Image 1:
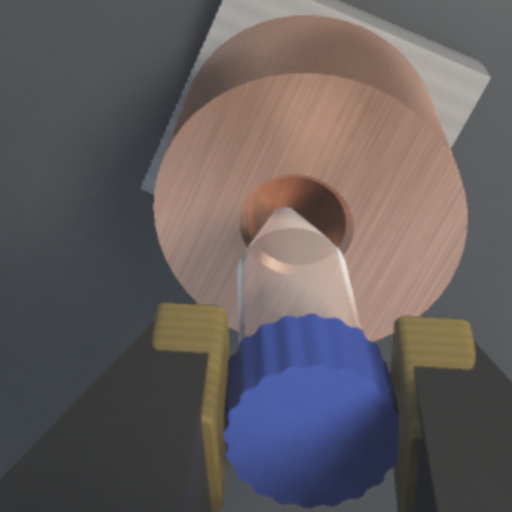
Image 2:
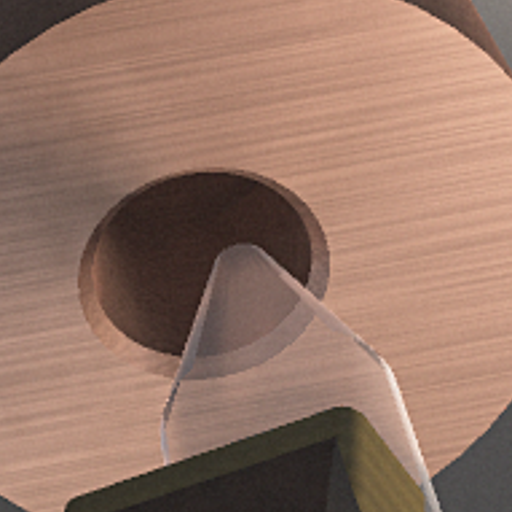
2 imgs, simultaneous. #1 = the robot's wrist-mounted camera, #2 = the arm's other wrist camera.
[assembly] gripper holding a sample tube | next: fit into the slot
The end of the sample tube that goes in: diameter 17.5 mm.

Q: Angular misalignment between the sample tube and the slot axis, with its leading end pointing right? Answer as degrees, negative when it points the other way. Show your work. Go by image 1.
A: Leading end at (284, 217)
30 mm back along its center line: (300, 341)
If it were straight, that would be at (277, 337)
The difference has a component of 23.2 px right
At about 7.11 px/mm, that's 23.2 / 7.11 = 3.3 mm
Its tail end leans asin(3.3 / 30) = 6° that way, so its leading end points left
=> -6
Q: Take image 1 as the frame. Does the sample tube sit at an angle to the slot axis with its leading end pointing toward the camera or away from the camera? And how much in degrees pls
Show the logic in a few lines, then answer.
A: If it were straight, the sample tube would be seen about 33° from end-on
It's seen about 34° from end-on
Its tail end leans 34 - 33 = 1° away from the camera, so its leading end points toward the camera
=> 1° toward
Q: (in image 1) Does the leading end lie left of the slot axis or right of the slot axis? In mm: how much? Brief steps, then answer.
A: Leading end at (284, 217), slot at (296, 225)
Gap along the axis ≈ 3.9 mm
Pushed straight in, it lands at (285, 205)
Its miss has a component of 11.9 px left
Scale that way ≈ 5.43 px/mm
Offset = 11.9 / 5.43 = 2.2 mm
=> 2.2 mm left
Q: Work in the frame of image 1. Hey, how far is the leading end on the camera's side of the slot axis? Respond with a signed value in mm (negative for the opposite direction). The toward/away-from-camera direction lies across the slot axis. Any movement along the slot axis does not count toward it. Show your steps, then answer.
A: Image 1: leading end at (284, 217), slot at (296, 225)
Image 2: leading end at (240, 264), slot at (204, 276)
Let g be the gap along the axis, d the offset away from image 1's camera, and s the offset to the right in image 1
s ≈ -2.2 mm
In image 1 it looks -1.2 mm out along the axis: 0.55 g + 0.84 d + 0.01 s = -1.2
In image 2 it looks 3.0 mm across the axis (right is positive): -0.94 d + 0.34 s = 3.0
Solving: g = 3.9 mm, d = -4.0 mm
=> 4.0
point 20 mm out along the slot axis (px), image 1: (294, 297)
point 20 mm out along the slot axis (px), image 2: (239, 451)
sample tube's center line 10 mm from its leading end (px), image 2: (264, 358)
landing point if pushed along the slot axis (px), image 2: (233, 235)
